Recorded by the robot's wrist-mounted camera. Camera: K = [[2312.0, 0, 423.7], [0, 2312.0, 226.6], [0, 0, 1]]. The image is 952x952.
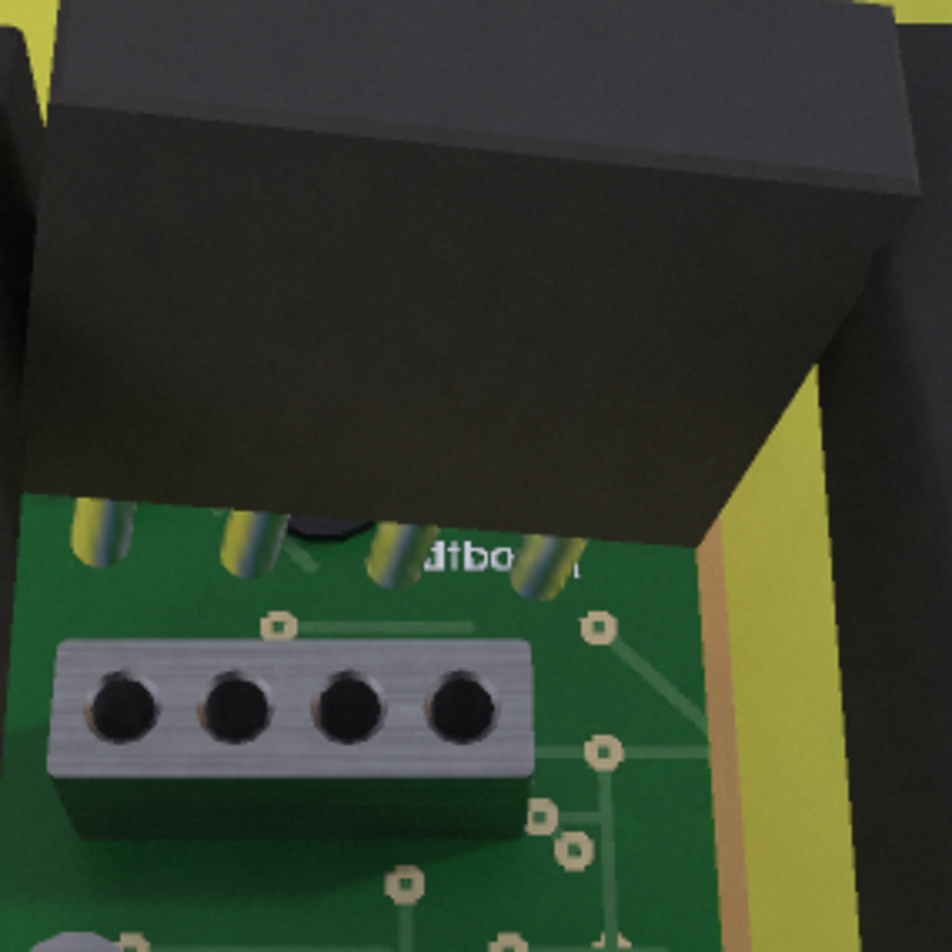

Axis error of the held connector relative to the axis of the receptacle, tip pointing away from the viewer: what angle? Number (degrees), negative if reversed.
-2
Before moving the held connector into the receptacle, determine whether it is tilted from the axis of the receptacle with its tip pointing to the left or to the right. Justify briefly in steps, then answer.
Tip at (321,558)
20 mm back along its center line: (430,240)
If it were straight, that would be at (294,267)
The difference has a component of 139.4 px to the right
At about 36.49 px/mm, that's 139.4 / 36.49 = 3.8 mm
Its top leans asin(3.8 / 20) = 11° that way, so its tip points to the left
Answer: left
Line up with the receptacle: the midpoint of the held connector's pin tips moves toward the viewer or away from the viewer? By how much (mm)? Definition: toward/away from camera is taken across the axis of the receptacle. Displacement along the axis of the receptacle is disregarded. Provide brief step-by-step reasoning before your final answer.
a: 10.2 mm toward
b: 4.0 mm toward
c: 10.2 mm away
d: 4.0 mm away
Tip at (321,558), receptacle at (292,707)
Gap along the axis ≈ 25.5 mm
Pushed straight in, it lands at (343,787)
Its miss has a component of 86.6 px toward the viewer
Scale that way ≈ 21.81 px/mm
Offset = 86.6 / 21.81 = 4.0 mm
Answer: d
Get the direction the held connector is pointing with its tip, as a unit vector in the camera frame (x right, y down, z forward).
[-0.19, 0.55, 0.81]
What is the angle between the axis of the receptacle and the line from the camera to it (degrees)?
20
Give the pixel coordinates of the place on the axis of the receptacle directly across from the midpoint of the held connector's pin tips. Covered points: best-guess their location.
(257,461)
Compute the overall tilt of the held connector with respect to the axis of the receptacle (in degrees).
11
